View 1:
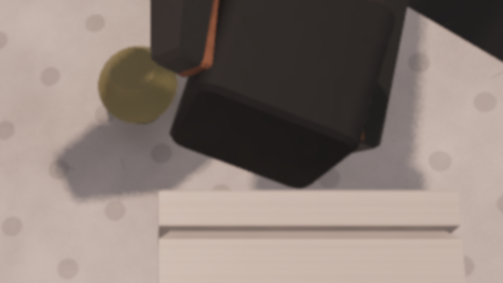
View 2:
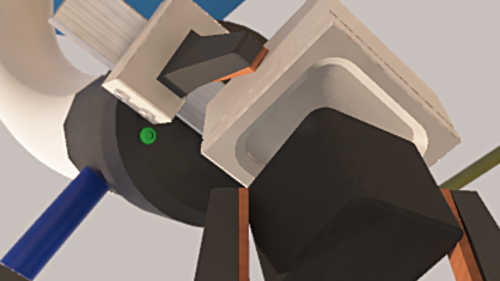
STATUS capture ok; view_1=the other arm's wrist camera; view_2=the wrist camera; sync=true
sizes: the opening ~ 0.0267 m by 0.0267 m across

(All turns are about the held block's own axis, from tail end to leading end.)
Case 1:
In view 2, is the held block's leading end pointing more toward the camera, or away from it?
away

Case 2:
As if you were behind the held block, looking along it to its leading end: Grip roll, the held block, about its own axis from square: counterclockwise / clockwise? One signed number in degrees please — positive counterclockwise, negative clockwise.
-32

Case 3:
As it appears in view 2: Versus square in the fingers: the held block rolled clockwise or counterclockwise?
clockwise

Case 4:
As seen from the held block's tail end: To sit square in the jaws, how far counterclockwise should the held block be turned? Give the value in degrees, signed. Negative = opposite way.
32
